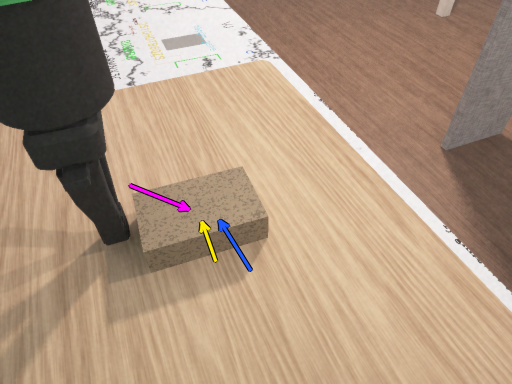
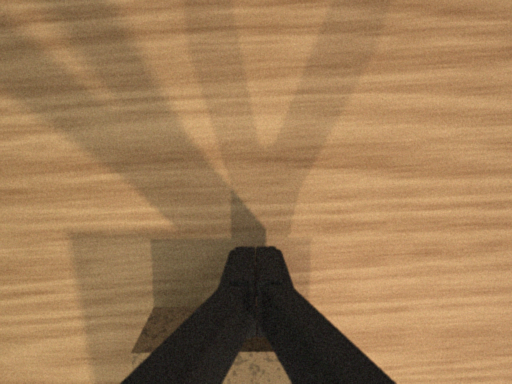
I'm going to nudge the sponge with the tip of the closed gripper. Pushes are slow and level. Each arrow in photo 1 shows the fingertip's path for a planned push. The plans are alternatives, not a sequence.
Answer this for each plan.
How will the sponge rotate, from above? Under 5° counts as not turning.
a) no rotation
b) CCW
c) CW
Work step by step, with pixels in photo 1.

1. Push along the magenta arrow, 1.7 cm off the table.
Center of mass: [200, 215]
Path: [130, 185] to [188, 208]
The line of the push goes through the center of mass.
The fingertip meets that side 43° from head-on, so it slides along it, and the force ends up right of the center of mass.
That turns it counterclockwise.
Answer: b

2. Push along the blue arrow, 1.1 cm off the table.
Center of mass: [200, 215]
Path: [250, 269] to [220, 221]
Looking along the push, its line passes 1.3 cm right of the center of mass.
Pushing on the right turns it counterclockwise.
Answer: b
